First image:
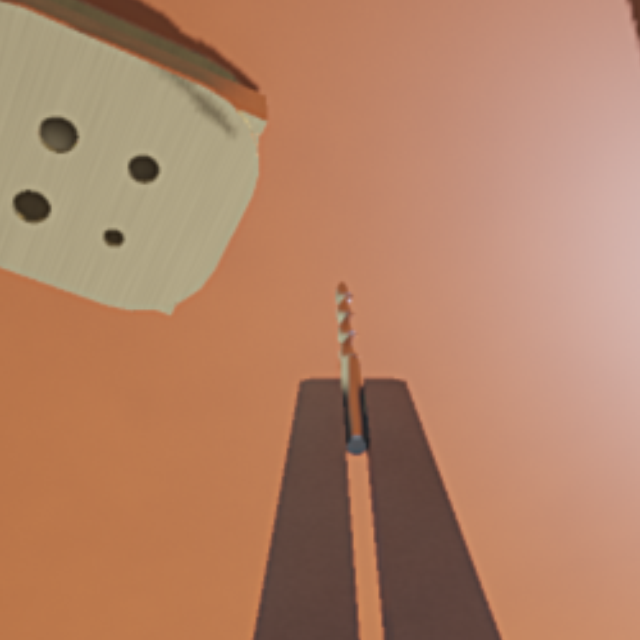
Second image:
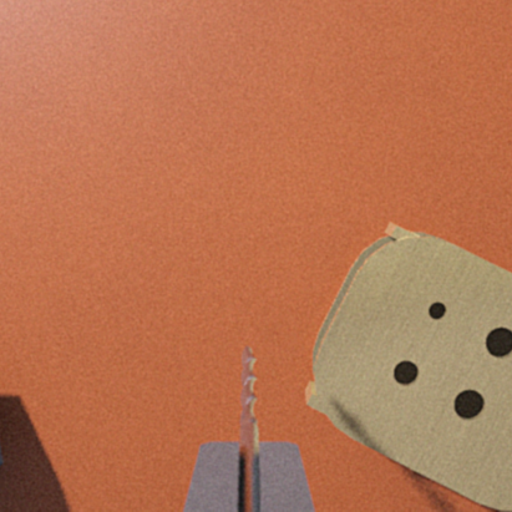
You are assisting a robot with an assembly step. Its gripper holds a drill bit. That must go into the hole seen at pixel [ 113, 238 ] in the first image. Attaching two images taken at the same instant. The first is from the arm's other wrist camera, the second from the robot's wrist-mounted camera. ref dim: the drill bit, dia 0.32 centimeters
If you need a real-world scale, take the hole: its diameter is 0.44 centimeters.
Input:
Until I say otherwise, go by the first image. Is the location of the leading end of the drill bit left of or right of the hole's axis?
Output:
right
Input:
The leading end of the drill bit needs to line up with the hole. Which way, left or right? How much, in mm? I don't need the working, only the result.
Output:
43.4 mm left
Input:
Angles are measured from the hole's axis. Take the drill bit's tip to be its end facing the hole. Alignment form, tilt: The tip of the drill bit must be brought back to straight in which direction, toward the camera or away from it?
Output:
The tip must be brought back 11° toward the camera.
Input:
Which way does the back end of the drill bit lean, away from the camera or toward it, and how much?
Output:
Toward the camera, 11 degrees.
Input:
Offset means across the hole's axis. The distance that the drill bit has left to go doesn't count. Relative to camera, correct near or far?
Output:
Far
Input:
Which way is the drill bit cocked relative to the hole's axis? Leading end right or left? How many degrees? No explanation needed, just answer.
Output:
4 deg right
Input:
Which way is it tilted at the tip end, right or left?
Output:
right
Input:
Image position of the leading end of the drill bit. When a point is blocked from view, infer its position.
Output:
(343,289)
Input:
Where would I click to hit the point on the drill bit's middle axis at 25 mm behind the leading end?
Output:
(348,351)
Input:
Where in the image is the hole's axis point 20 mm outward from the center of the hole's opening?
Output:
(102,294)
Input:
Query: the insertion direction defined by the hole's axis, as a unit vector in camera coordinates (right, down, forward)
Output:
[-0.05, -0.62, 0.79]
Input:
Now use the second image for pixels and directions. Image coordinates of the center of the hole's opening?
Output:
(437,311)
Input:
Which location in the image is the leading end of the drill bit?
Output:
(249,352)
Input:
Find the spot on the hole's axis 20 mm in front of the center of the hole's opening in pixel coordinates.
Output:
(457,329)
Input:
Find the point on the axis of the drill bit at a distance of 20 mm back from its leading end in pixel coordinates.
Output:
(249,401)
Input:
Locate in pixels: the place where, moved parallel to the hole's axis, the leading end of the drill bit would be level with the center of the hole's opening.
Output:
(254,325)
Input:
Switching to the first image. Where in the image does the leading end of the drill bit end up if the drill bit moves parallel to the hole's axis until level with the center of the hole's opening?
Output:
(334,215)
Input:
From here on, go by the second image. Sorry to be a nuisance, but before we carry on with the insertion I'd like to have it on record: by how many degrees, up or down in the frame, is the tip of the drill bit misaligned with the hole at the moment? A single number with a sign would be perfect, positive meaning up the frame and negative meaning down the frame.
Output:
+11°
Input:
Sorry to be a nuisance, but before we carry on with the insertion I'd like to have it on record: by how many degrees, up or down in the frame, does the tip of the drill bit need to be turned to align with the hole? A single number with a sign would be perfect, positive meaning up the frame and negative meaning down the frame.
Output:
-11°
